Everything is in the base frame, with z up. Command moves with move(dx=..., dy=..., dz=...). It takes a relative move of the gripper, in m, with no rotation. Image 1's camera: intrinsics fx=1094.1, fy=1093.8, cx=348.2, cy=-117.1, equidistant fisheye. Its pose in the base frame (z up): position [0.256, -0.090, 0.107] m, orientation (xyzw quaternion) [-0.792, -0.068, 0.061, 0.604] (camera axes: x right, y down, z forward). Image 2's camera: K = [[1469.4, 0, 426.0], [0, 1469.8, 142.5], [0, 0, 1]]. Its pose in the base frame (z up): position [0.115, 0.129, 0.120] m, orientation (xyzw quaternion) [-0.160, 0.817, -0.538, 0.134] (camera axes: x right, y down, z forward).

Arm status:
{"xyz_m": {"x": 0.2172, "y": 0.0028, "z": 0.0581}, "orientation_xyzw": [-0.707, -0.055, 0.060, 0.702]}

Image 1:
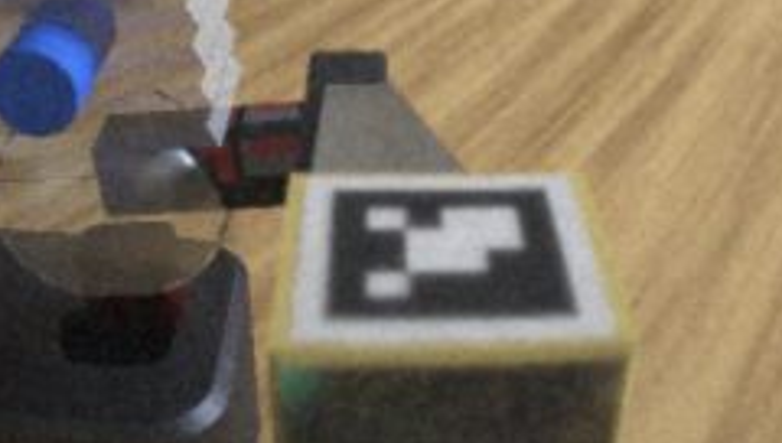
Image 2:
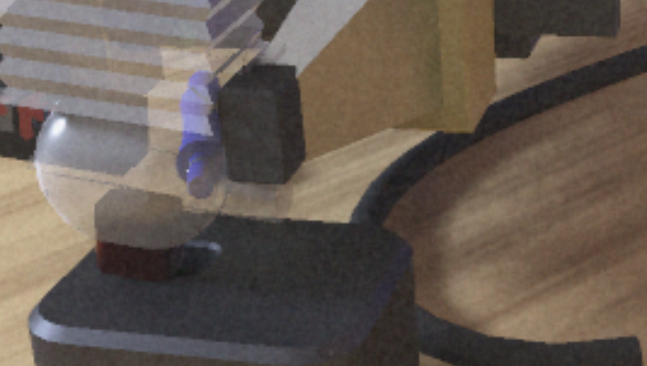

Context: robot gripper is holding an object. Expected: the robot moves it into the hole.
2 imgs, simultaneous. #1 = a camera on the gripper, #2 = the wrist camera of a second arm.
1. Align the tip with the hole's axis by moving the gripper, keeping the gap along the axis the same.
move(dx=-0.0014, dy=-0.0043, dz=0.0000)
